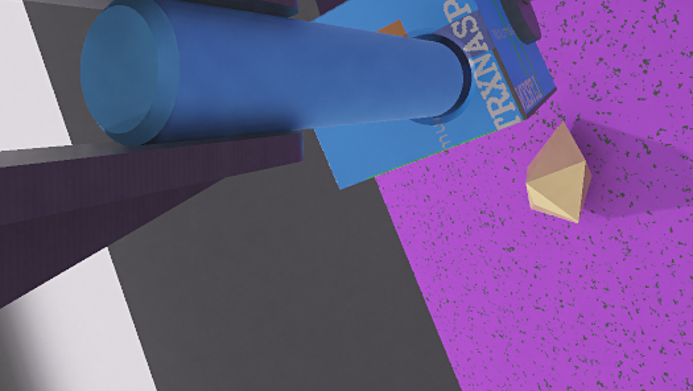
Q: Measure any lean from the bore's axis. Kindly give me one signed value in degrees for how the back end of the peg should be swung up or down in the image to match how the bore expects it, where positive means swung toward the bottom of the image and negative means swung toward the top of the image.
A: +9°
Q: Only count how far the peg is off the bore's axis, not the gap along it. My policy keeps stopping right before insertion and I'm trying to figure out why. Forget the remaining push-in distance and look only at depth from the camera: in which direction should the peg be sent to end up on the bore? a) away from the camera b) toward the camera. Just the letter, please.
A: a
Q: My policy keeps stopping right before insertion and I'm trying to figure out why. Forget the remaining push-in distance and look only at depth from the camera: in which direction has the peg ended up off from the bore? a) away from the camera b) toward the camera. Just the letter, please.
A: b
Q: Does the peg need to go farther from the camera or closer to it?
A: Farther from the camera, by 1.9 mm.
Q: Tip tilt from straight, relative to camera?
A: 3° toward the camera.
